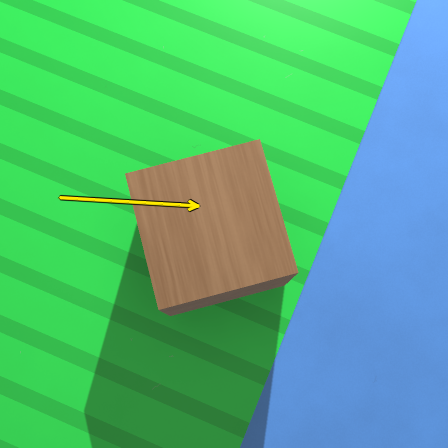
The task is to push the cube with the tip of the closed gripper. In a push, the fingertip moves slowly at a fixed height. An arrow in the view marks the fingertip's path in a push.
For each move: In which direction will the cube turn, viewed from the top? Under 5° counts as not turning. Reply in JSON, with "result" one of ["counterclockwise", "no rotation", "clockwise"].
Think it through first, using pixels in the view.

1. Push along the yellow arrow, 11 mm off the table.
Center of mass: [211, 234]
Path: [60, 197] to [197, 205]
Looking along the push, its line passes 18 mm left of the center of mass.
Pushing on the left turns it clockwise.
Answer: {"result": "clockwise"}
